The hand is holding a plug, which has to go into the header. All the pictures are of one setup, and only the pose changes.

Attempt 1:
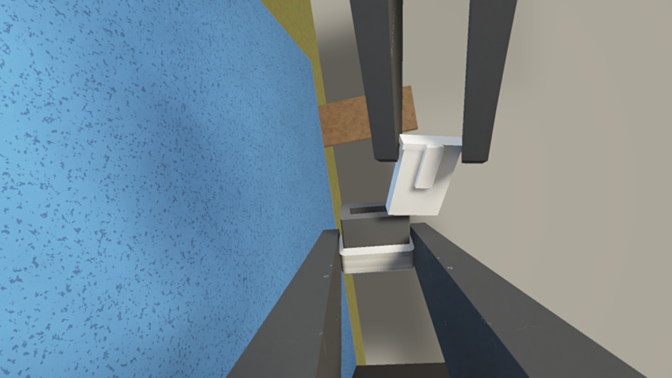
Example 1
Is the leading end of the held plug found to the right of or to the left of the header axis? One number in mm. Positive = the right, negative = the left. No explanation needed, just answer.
13

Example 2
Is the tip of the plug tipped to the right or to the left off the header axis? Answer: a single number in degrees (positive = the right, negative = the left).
-12

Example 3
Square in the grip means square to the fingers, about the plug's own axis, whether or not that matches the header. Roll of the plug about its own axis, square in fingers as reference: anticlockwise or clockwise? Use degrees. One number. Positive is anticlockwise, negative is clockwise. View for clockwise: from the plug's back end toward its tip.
21

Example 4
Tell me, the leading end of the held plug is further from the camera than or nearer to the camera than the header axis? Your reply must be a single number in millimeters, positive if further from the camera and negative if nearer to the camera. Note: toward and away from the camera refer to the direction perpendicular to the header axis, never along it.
-6

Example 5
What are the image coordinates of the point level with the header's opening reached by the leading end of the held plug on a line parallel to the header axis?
(411, 216)

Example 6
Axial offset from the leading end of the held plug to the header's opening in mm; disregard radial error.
2 mm

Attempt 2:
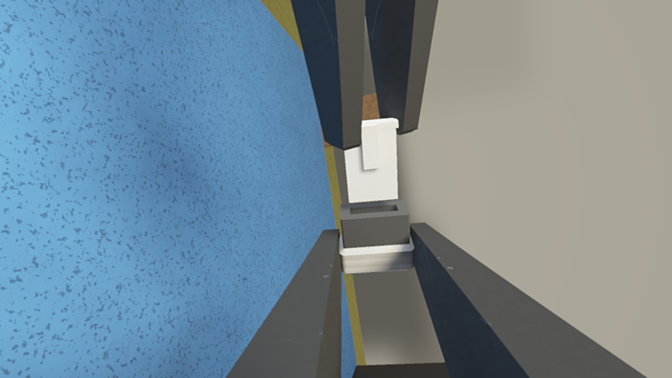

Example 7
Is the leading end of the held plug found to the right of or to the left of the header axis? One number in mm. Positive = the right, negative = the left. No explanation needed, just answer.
0

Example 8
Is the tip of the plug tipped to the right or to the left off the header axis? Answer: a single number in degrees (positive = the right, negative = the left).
0

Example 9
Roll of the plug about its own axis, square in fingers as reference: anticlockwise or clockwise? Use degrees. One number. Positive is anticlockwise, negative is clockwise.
-32

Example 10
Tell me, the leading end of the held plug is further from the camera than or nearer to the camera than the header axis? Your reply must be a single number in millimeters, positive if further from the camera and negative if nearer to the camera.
0

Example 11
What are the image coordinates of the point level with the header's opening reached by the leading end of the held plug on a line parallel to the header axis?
(373, 209)

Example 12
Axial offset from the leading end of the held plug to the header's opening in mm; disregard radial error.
4 mm

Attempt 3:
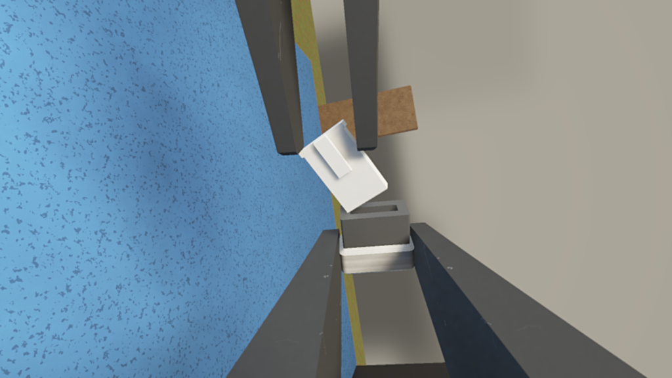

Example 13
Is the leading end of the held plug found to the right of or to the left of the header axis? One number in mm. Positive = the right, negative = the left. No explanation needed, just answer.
-2

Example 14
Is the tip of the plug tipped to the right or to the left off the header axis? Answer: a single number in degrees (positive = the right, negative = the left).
32

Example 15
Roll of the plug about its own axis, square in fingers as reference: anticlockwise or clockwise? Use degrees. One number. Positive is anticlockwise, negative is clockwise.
-1

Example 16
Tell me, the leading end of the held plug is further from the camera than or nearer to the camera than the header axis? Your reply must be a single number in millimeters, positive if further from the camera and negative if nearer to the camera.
0

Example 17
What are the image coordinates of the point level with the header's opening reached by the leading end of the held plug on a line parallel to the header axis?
(368, 209)

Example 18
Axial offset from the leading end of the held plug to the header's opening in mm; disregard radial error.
5 mm

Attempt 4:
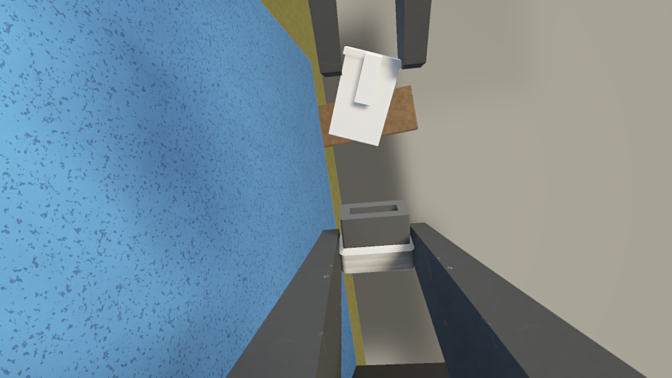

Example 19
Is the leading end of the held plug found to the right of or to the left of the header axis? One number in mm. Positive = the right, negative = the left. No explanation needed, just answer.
-5

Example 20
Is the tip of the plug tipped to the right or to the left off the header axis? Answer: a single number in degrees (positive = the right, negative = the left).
-18

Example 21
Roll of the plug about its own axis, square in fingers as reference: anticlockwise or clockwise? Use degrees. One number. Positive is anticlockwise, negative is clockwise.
-6

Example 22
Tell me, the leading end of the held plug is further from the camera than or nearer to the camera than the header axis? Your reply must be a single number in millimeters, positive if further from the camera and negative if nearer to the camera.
3

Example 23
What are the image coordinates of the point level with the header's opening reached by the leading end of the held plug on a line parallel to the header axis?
(358, 206)

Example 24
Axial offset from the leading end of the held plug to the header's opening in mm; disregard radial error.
26 mm

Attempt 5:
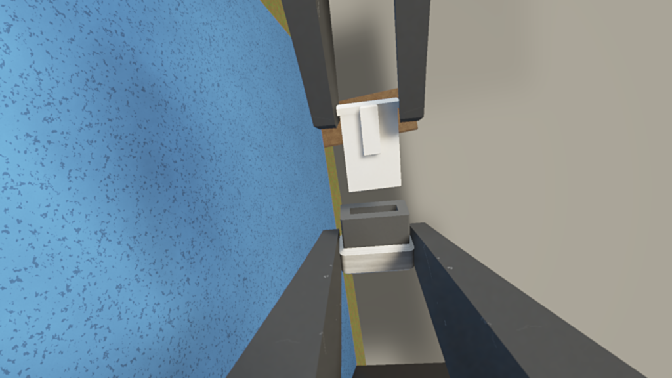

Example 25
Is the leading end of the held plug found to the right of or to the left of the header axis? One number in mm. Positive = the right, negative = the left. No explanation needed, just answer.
1

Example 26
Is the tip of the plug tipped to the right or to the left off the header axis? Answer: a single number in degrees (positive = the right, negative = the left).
2

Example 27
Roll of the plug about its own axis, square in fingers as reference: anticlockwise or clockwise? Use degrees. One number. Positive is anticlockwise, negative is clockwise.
9

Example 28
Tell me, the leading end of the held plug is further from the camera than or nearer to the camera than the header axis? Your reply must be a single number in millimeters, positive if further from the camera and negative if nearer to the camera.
-6

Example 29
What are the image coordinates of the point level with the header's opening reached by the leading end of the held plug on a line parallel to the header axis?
(376, 217)

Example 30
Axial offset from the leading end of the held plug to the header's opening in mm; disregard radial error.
12 mm

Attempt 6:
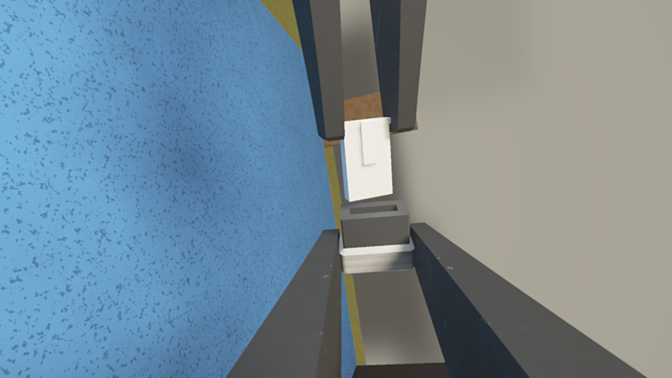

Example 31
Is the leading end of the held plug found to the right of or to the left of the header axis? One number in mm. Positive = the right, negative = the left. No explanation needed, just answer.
-1

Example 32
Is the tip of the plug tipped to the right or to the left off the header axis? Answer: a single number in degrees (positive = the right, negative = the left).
0

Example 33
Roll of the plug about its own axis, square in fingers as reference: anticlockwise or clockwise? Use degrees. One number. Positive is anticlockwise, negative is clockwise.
4

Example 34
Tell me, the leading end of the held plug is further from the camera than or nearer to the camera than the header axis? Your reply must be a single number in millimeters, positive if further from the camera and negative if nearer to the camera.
3

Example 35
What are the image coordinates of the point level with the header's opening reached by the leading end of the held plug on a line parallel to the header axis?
(369, 205)

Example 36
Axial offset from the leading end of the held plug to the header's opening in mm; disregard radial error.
4 mm
